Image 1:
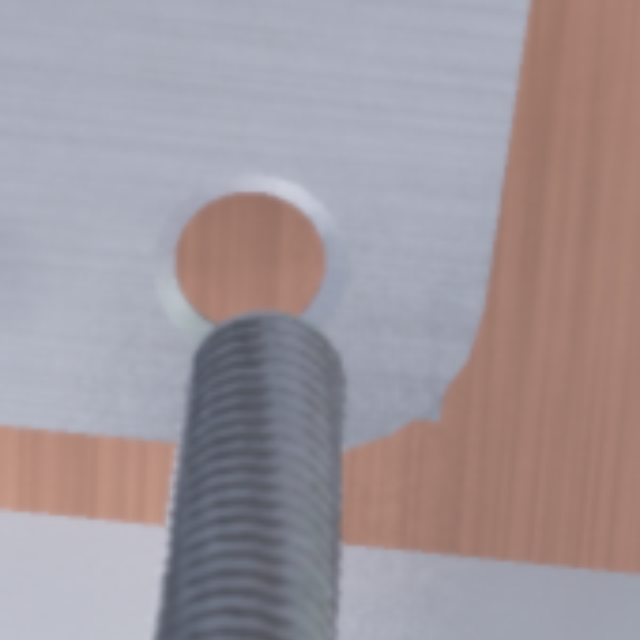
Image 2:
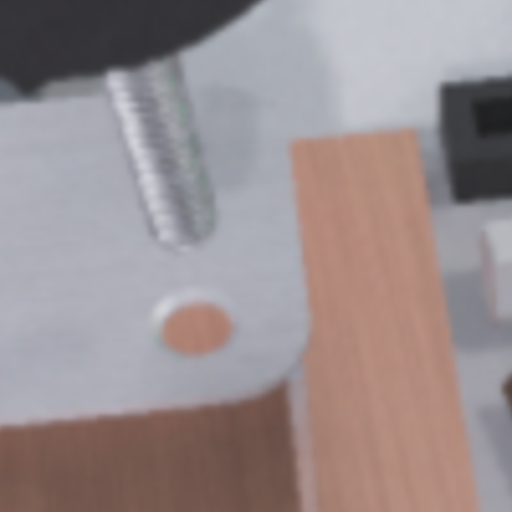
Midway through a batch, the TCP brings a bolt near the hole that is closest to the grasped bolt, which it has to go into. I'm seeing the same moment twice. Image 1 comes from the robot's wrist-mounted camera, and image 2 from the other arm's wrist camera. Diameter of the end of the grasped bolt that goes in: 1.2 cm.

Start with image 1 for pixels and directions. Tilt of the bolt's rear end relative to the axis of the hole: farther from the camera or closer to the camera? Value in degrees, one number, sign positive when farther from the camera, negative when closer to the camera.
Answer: 7
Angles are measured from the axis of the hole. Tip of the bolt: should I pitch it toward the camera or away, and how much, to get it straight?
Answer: Away, 7°
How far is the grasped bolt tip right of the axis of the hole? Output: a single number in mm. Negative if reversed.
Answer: 0.9
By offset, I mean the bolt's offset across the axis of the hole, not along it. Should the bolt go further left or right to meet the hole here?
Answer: left
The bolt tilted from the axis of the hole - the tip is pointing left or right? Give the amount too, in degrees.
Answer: 4° right
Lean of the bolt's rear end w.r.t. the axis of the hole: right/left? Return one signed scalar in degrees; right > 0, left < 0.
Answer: -4
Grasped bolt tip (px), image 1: (267, 375)
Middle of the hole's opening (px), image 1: (250, 267)
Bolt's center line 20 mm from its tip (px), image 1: (253, 521)
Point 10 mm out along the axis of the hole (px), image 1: (252, 310)
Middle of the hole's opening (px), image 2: (196, 323)
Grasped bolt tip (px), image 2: (184, 225)
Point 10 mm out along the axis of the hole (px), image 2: (189, 284)
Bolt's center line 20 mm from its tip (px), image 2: (163, 147)
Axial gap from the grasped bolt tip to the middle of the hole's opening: 24.1 mm
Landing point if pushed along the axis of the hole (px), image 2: (200, 322)
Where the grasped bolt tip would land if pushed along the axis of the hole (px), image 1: (260, 266)
